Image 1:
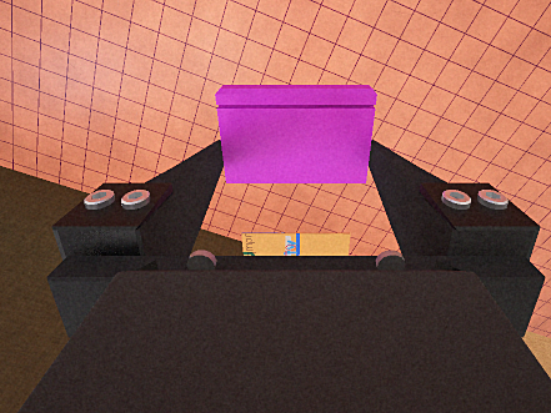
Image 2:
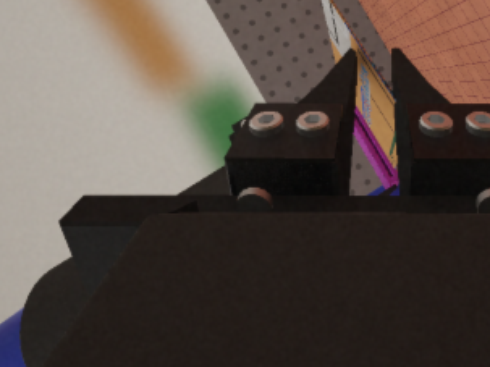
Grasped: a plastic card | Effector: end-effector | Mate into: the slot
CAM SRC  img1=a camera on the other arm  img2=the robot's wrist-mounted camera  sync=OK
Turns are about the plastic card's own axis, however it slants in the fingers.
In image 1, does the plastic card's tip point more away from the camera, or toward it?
Toward
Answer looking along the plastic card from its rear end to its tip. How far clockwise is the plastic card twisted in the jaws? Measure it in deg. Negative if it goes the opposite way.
-31
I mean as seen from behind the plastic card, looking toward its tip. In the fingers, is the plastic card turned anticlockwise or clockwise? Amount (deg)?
31 degrees anticlockwise
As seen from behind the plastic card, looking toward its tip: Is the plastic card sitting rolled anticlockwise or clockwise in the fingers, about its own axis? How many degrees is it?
31 degrees anticlockwise
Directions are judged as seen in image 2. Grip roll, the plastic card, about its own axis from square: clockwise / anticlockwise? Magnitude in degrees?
31 degrees anticlockwise
